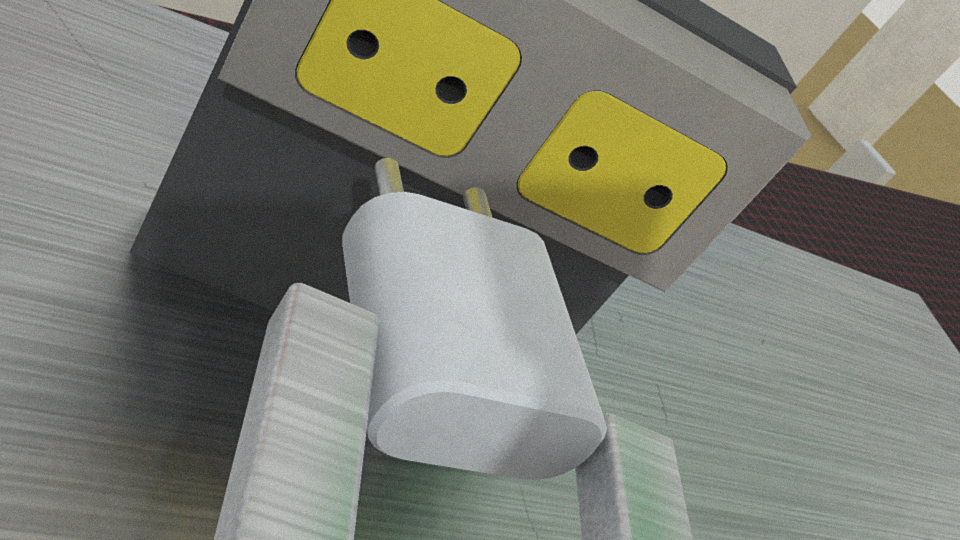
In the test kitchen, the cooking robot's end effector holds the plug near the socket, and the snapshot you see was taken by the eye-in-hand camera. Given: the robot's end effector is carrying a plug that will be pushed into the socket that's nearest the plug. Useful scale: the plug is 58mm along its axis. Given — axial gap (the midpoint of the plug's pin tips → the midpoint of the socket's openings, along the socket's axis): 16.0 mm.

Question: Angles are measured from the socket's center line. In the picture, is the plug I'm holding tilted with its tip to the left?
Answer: Yes
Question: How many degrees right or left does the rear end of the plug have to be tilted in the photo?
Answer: 12° left.
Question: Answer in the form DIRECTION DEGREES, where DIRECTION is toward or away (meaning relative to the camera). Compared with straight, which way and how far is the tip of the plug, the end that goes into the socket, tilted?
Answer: toward 6
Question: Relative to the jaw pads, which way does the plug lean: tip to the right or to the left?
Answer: left
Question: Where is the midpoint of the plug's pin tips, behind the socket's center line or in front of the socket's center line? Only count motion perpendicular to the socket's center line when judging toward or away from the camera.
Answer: behind
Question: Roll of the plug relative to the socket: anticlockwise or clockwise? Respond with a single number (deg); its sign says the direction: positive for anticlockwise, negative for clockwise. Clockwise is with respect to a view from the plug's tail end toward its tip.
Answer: 0
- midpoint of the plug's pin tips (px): (431, 180)
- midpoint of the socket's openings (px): (407, 67)
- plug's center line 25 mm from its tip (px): (454, 275)
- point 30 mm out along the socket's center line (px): (397, 152)
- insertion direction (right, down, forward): [0.00, -0.63, 0.78]
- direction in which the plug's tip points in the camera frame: [-0.19, -0.70, 0.68]
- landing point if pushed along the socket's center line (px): (434, 135)
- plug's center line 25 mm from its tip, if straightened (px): (425, 264)
